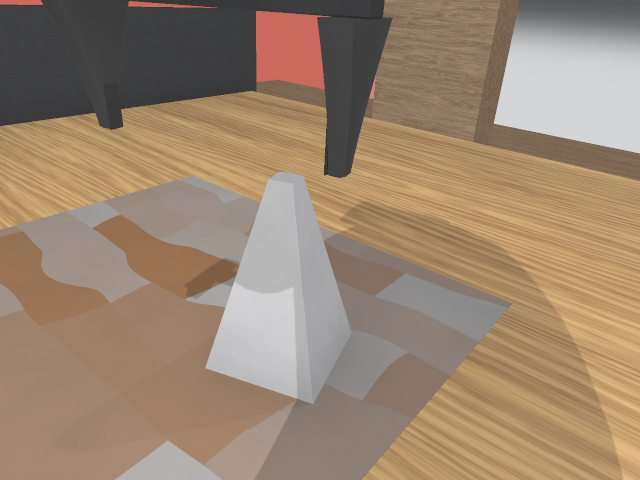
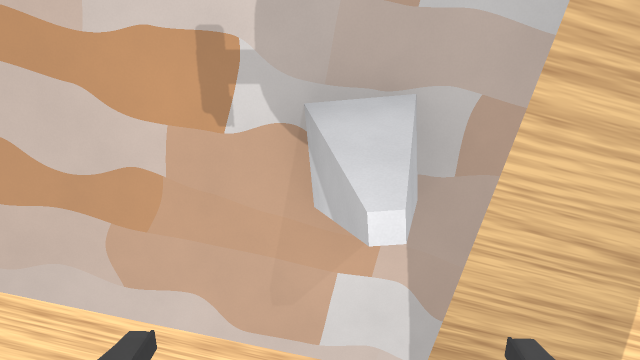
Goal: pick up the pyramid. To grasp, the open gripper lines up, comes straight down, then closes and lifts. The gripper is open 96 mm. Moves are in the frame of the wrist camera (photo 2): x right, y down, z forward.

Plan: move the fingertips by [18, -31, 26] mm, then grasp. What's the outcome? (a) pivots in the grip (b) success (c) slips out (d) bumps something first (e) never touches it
b
